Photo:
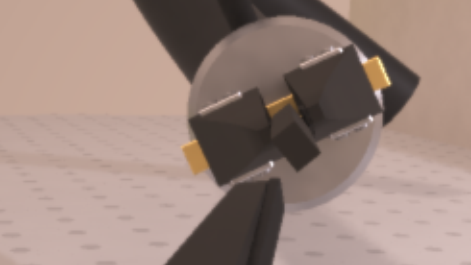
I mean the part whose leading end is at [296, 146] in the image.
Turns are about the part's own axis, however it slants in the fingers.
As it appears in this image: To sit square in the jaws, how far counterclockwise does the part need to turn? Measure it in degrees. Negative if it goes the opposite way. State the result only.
-14
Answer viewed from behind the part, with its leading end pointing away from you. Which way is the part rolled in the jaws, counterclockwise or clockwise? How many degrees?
Clockwise, 14°
